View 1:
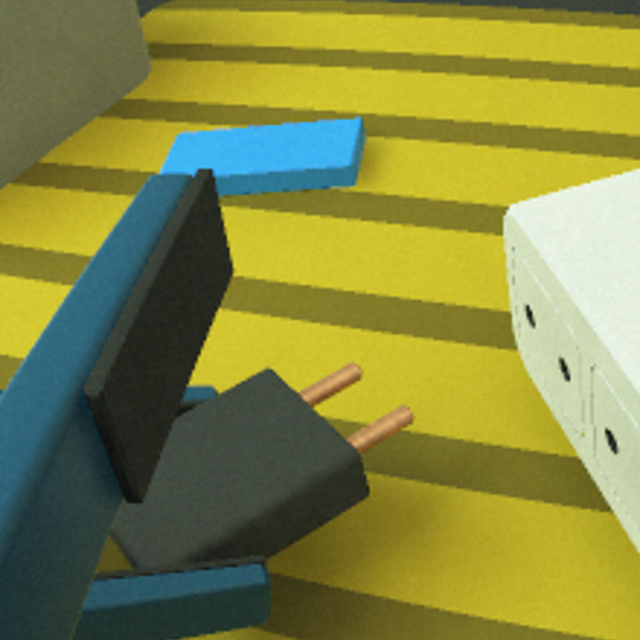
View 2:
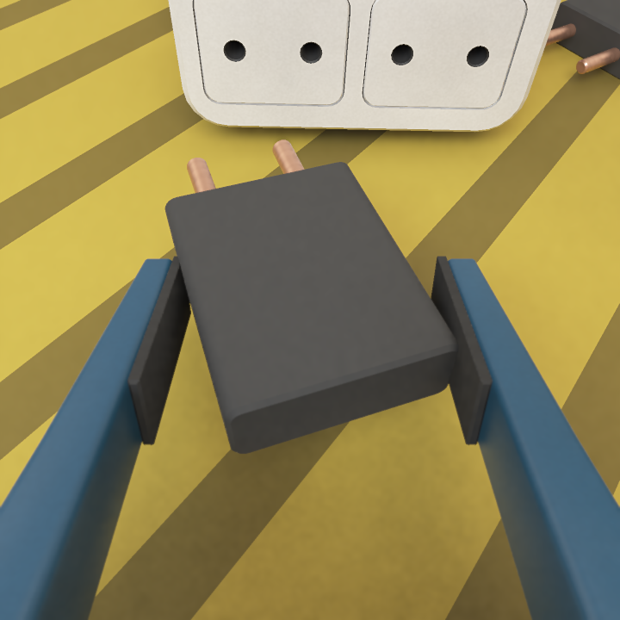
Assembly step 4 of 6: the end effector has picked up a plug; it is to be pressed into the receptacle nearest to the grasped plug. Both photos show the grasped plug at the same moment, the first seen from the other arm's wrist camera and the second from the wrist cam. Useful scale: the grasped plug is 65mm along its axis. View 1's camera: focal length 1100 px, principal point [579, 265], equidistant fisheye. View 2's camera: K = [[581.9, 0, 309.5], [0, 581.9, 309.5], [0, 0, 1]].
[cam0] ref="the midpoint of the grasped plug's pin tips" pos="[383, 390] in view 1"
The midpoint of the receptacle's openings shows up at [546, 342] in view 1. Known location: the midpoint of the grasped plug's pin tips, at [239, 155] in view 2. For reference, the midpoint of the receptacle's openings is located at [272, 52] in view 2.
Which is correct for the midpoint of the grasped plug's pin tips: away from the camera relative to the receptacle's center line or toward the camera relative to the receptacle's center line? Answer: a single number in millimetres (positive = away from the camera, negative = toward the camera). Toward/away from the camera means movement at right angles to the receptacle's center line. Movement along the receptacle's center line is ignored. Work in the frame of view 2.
5.5

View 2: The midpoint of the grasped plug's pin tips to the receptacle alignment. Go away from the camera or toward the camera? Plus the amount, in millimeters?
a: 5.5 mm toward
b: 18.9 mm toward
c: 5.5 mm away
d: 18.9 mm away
a

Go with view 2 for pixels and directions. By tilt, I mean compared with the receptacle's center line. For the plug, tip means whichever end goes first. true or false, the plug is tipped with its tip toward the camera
false

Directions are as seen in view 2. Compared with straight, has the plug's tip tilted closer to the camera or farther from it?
Farther from the camera.

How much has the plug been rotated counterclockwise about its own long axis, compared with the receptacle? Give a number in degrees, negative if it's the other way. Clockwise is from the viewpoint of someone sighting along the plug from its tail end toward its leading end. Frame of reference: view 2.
1

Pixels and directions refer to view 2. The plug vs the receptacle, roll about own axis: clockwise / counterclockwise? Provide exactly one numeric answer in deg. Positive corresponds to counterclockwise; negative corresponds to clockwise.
1
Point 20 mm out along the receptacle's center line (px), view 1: [458, 370]
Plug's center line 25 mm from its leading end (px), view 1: [285, 448]
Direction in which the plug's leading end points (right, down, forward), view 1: [0.73, -0.43, 0.53]
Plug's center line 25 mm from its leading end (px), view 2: [272, 231]
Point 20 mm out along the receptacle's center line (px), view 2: [269, 96]
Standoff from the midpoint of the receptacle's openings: 35.7 mm
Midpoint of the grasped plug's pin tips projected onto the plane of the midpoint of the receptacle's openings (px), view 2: [249, 69]
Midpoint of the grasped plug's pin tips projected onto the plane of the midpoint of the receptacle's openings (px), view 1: [537, 341]
